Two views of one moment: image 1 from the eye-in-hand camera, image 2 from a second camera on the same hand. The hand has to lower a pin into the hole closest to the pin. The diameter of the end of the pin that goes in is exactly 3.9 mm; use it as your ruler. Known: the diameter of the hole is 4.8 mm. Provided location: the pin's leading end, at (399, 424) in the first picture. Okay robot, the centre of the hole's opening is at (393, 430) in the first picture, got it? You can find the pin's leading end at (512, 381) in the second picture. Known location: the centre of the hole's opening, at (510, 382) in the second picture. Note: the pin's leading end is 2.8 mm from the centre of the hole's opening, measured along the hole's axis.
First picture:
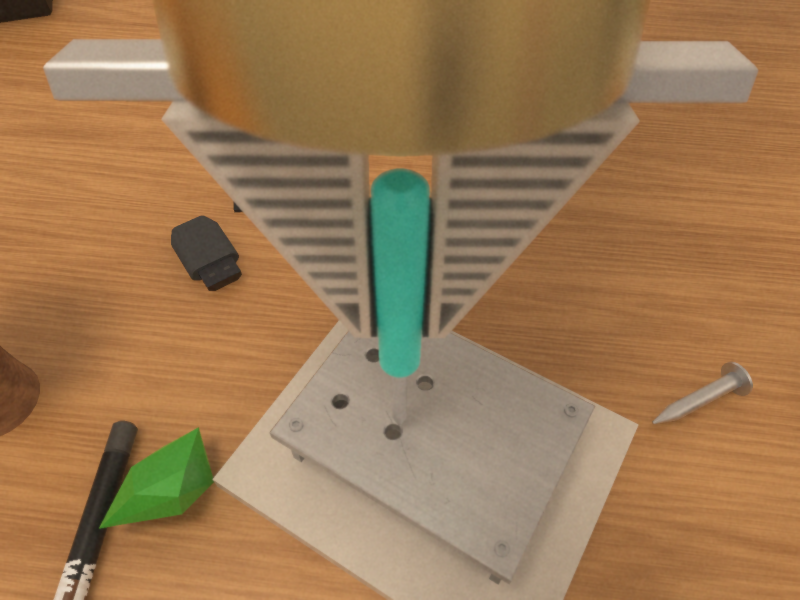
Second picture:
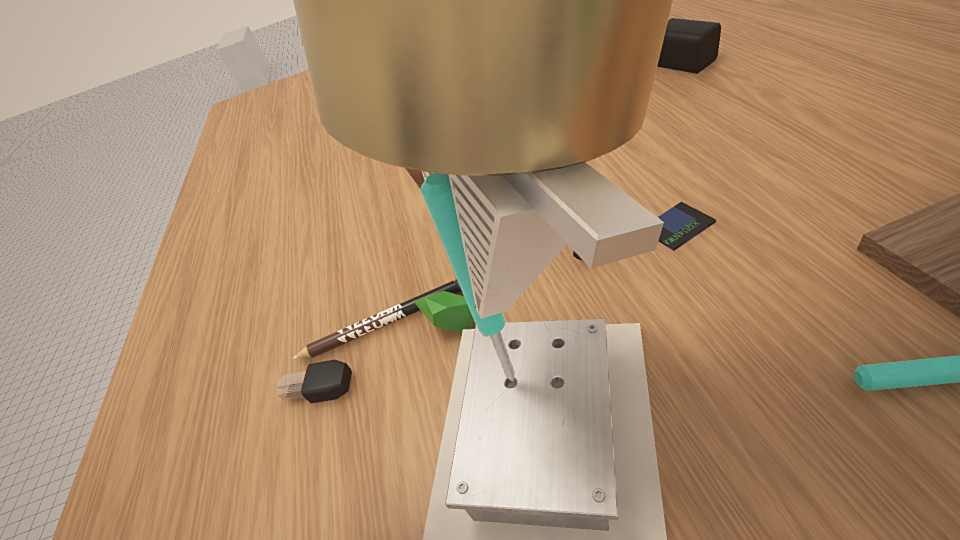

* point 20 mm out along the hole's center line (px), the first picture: (392, 399)
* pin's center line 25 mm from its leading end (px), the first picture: (399, 383)
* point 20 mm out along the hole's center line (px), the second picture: (500, 353)
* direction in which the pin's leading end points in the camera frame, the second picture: [0.24, 0.67, 0.70]
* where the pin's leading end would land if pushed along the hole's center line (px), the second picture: (514, 384)
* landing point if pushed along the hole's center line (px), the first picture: (399, 428)

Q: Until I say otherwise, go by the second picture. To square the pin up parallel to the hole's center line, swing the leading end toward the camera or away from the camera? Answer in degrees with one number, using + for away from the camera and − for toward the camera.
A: 0

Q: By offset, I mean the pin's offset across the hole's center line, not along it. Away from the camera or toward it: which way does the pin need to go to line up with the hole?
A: away

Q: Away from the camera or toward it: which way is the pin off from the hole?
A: toward
